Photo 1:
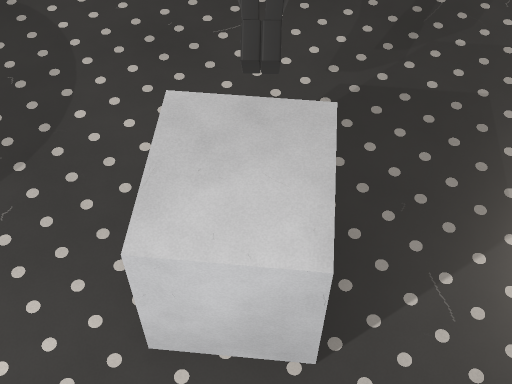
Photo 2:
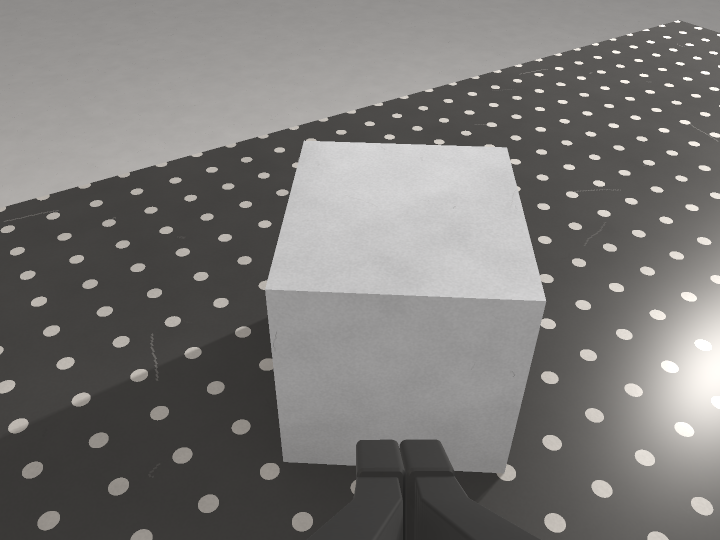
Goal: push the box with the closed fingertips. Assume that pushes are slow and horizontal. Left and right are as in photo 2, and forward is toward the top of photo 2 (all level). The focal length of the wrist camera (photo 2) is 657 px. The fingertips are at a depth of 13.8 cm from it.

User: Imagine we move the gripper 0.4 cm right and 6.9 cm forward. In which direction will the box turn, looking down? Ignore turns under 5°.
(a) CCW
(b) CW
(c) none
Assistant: c

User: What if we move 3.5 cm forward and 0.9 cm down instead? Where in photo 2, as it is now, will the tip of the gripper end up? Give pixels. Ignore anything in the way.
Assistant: (389, 395)

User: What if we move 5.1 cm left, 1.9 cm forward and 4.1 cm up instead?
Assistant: (137, 287)

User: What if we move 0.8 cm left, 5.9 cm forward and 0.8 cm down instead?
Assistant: (361, 329)

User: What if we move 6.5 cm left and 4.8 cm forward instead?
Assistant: (147, 335)

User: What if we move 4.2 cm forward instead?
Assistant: (391, 352)

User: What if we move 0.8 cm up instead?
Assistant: (400, 476)

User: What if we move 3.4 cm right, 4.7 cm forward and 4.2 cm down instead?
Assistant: (495, 439)
